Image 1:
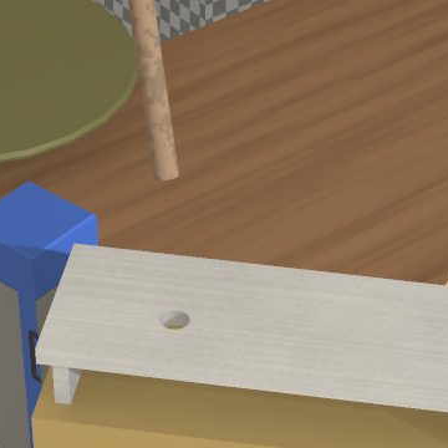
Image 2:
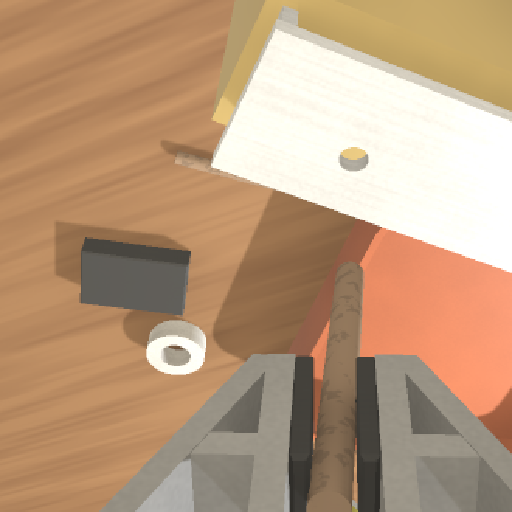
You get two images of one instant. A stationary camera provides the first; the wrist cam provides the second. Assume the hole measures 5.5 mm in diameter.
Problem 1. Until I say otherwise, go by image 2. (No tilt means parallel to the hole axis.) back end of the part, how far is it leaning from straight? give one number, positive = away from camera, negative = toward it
-20.9°

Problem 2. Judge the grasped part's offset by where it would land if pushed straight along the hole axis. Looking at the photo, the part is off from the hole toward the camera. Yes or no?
Yes

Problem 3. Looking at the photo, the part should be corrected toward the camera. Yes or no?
No

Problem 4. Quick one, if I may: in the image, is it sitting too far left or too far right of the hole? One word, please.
left

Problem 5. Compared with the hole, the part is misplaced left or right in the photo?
Left

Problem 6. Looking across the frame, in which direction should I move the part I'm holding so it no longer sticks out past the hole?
To the right.

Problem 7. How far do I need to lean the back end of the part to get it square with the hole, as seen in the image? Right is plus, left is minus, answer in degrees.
2.2°
